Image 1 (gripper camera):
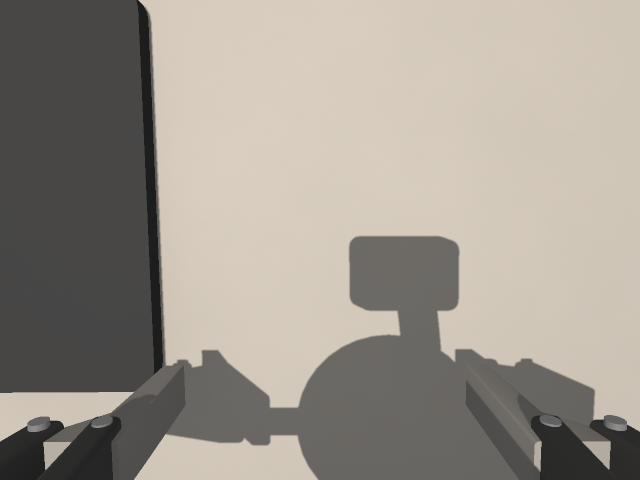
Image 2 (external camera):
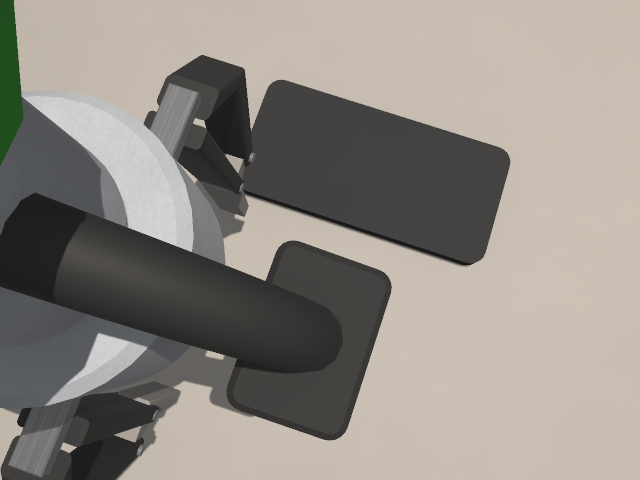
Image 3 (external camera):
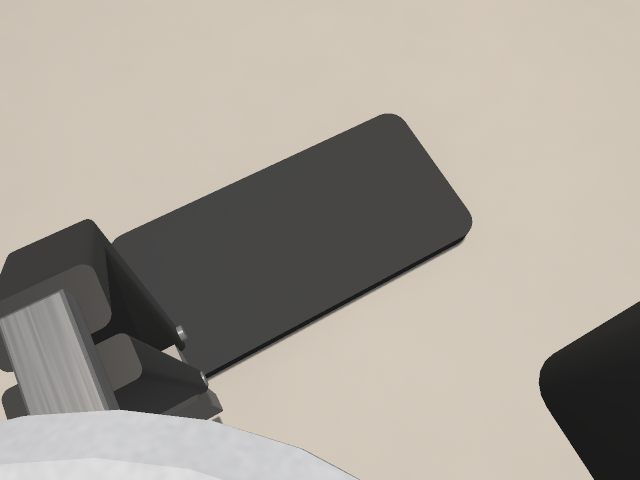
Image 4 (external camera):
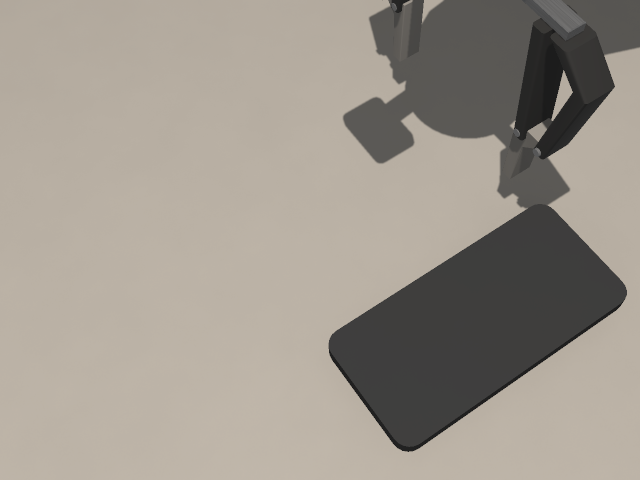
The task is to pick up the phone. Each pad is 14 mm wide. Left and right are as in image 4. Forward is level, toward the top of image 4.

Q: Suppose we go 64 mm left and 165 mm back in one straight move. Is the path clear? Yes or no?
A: Yes
